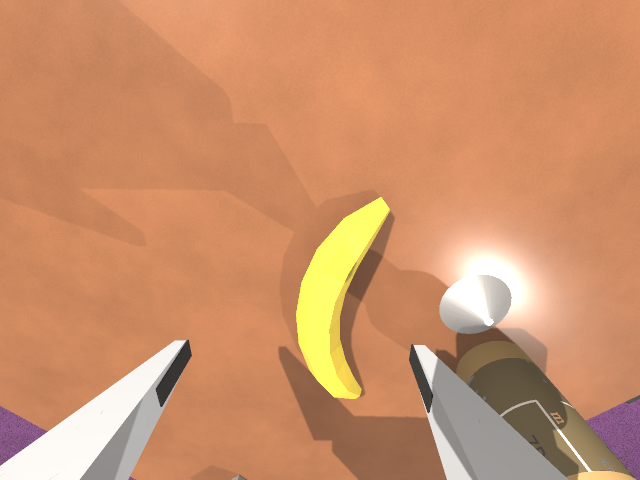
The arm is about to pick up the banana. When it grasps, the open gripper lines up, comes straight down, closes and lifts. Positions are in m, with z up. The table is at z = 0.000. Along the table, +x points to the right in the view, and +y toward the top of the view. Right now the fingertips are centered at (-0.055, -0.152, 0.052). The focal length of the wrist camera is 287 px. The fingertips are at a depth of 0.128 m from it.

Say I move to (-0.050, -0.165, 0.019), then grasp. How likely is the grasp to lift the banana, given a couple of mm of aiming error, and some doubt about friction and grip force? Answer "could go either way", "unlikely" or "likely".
could go either way

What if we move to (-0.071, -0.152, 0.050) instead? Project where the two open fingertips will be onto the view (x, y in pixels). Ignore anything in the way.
(158, 343) and (373, 347)

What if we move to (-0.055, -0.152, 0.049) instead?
(193, 342) and (408, 346)

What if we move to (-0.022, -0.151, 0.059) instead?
(261, 358) and (494, 363)
